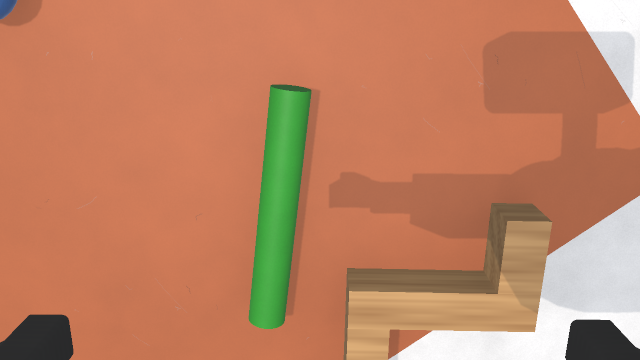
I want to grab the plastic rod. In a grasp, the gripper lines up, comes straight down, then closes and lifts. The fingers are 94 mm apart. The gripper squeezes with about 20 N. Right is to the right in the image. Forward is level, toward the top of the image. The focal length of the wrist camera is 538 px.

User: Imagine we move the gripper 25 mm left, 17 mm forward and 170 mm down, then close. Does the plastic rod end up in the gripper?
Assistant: Yes.

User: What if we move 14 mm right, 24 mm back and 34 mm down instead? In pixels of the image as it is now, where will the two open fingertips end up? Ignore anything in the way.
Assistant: [196, 339] and [553, 343]
